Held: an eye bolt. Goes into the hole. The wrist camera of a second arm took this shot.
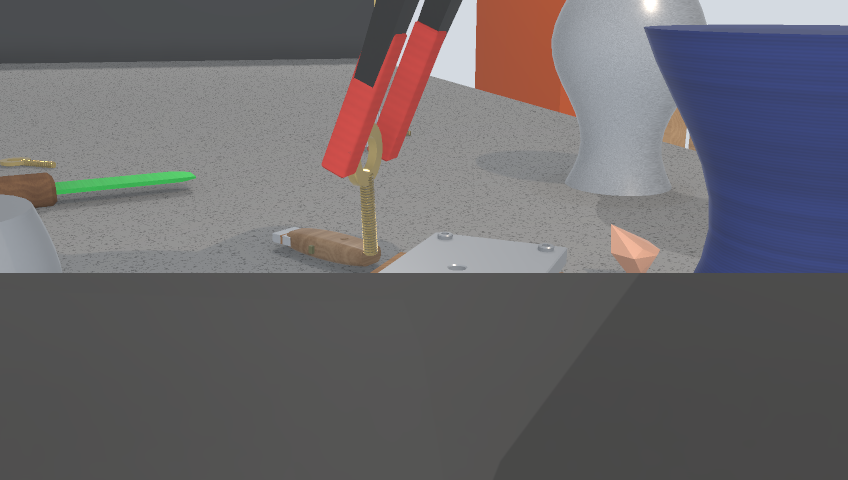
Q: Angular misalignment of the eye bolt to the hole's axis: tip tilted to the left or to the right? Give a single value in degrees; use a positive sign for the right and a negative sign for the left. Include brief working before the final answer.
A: Tip at (370, 252)
20 mm back along its center line: (366, 186)
If it were straight, that would be at (369, 181)
The difference has a component of 2.1 px to the left
At about 3.76 px/mm, that's 2.1 / 3.76 = 0.6 mm
Its top leans asin(0.6 / 20) = 2° that way, so its tip points to the right
So: 2
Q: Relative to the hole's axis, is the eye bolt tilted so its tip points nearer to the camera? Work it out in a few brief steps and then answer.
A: Tip at (370, 252)
20 mm back along its center line: (366, 186)
If it were straight, that would be at (369, 181)
The difference has a component of 3.2 px nearer to the camera
At about 0.84 px/mm, that's 3.2 / 0.84 = 3.8 mm
Its top leans asin(3.8 / 20) = 11° that way, so its tip points further from the camera
So: no
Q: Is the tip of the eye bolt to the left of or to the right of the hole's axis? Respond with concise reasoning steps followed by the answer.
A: Tip at (370, 252), hole at (457, 267)
Gap along the axis ≈ 6.7 mm
Pushed straight in, it lands at (371, 275)
Its miss has a component of 85.9 px to the left
Scale that way ≈ 3.53 px/mm
Offset = 85.9 / 3.53 = 24.3 mm
So: left
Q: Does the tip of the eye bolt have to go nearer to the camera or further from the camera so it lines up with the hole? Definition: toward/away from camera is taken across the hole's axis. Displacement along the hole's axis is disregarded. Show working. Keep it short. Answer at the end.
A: Tip at (370, 252), hole at (457, 267)
Gap along the axis ≈ 6.7 mm
Pushed straight in, it lands at (371, 275)
Its miss has a component of 8.4 px nearer to the camera
Scale that way ≈ 1.14 px/mm
Offset = 8.4 / 1.14 = 7.4 mm
So: further
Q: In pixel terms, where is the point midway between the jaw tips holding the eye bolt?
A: (360, 161)
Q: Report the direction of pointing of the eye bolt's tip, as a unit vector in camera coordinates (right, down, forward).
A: [0.02, 0.89, 0.46]
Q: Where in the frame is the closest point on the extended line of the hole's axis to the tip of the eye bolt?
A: (457, 245)
